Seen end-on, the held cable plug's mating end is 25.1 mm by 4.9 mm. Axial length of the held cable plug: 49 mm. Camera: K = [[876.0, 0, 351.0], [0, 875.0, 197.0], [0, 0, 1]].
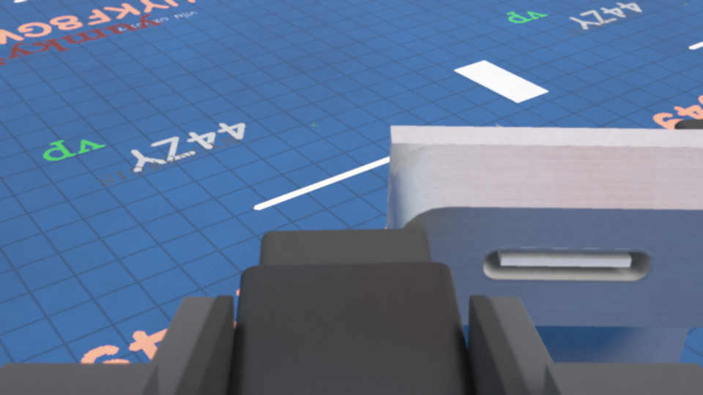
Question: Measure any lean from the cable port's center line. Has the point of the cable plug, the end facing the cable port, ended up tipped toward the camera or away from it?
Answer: Toward the camera

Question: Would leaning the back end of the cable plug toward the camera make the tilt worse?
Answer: No

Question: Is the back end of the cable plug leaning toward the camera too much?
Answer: No

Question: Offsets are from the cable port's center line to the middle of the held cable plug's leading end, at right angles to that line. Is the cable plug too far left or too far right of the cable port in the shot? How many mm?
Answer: Left, 32.6 mm

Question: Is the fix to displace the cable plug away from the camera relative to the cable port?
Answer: Yes

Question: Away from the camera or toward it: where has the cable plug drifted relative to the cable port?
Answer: Toward it
